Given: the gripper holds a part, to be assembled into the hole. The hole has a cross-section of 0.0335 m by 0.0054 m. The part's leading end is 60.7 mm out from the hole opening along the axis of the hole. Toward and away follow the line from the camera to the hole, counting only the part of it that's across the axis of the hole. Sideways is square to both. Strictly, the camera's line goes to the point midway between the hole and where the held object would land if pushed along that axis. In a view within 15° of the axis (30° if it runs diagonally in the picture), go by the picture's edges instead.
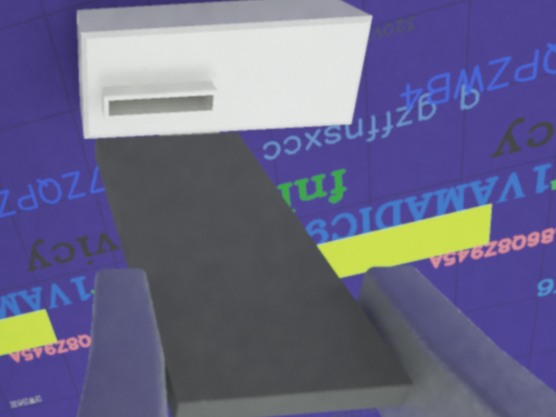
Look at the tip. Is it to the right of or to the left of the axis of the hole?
left
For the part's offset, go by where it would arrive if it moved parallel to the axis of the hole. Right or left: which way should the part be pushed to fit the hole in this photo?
It should be pushed to the right.
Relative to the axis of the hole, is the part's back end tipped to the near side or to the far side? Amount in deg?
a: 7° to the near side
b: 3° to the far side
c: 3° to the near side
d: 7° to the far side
d
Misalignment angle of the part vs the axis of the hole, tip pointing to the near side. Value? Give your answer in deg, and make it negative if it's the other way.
7
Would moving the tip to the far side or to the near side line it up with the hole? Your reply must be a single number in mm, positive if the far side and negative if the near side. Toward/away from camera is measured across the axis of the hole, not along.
14.8
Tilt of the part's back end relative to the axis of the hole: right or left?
right
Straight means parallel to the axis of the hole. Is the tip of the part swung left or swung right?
It's swung left.
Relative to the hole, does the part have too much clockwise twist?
Yes.
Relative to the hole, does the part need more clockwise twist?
No.
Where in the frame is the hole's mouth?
(160, 105)
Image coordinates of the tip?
(165, 143)
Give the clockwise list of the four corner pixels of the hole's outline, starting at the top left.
(108, 100), (214, 94), (212, 110), (108, 116)
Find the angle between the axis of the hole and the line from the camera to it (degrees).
21°
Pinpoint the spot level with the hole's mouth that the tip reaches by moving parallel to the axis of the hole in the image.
(135, 67)
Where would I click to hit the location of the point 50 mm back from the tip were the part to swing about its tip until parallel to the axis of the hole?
(214, 263)
